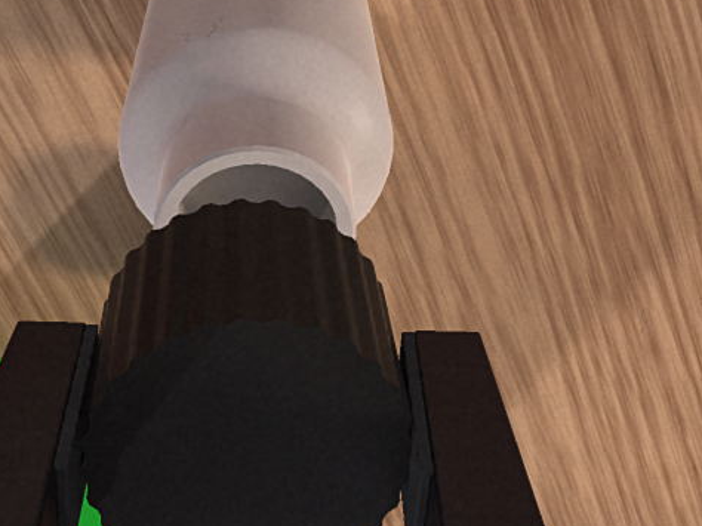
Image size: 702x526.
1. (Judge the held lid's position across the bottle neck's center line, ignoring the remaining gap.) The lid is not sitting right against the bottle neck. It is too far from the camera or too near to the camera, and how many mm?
Too near to the camera, by 0.8 mm.
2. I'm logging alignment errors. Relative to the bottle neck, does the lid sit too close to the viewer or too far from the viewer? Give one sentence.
It sits too close to the viewer.
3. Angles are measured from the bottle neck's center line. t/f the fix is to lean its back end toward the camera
false
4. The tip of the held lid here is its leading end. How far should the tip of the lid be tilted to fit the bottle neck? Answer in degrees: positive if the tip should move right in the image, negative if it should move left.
+2°
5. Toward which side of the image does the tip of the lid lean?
Left
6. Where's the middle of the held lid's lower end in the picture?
(245, 322)
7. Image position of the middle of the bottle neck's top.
(255, 235)
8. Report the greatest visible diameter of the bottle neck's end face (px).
195
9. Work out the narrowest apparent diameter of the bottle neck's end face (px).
162
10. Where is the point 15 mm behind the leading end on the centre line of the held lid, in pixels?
(248, 419)
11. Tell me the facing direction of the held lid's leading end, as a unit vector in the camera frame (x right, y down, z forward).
[-0.08, -0.34, 0.94]
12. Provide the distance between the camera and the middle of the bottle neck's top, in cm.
14.3 cm
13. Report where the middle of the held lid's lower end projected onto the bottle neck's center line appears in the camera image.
(253, 328)
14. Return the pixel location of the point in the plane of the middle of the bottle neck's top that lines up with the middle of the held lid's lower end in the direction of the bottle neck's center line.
(248, 230)
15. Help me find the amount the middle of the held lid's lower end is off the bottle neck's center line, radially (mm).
1.1
